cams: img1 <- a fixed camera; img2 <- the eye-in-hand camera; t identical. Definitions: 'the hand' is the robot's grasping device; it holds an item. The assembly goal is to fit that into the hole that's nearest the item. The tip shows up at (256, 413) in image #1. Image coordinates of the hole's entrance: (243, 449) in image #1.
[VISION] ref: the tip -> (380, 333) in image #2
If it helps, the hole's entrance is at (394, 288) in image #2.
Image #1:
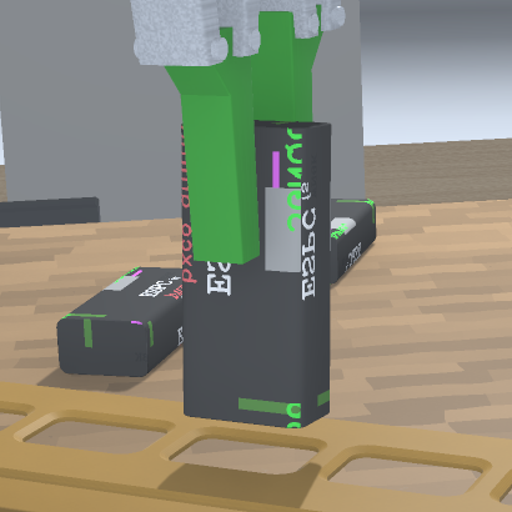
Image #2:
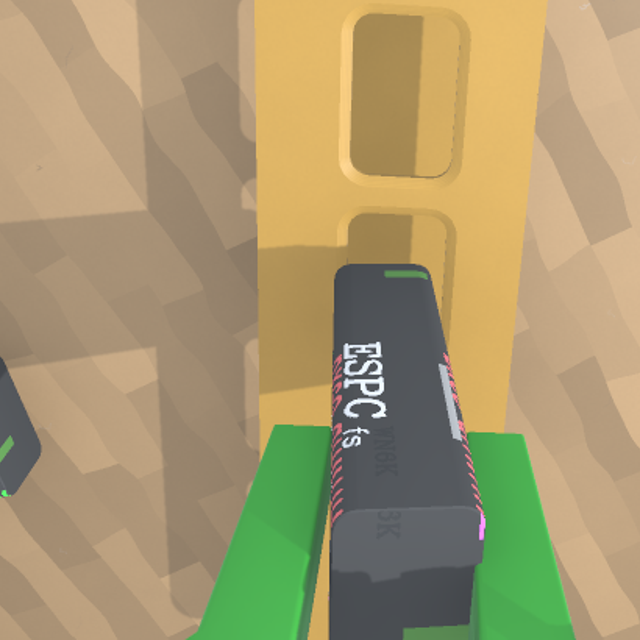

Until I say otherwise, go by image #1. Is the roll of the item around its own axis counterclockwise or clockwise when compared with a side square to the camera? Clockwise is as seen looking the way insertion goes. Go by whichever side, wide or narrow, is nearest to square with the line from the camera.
Clockwise
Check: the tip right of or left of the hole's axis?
Right
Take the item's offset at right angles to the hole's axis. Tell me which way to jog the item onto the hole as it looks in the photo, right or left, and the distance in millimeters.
Left, 3.3 millimeters
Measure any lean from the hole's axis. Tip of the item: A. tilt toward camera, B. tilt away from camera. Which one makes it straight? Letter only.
B
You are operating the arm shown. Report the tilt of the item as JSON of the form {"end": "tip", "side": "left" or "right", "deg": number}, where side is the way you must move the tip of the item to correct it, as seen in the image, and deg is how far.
{"end": "tip", "side": "right", "deg": 3}
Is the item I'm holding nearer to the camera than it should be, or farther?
It's nearer than it should be.
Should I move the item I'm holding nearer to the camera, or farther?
I should move it farther.
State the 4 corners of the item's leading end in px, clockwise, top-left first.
(178, 415), (216, 398), (334, 411), (300, 430)
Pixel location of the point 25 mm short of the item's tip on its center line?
(256, 304)
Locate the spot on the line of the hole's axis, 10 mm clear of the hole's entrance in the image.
(241, 408)
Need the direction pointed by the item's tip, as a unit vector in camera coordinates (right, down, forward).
[-0.01, 0.99, 0.14]
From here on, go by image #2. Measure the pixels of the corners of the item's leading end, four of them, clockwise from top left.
(334, 263), (431, 263), (423, 398), (331, 400)
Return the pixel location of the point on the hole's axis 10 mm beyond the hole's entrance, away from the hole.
(392, 312)
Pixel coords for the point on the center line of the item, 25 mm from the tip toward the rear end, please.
(387, 410)
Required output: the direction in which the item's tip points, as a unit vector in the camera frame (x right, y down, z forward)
[-0.12, -0.33, 0.93]
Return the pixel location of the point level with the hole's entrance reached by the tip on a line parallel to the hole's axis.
(383, 308)
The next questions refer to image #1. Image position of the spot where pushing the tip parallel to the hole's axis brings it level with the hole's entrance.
(258, 455)
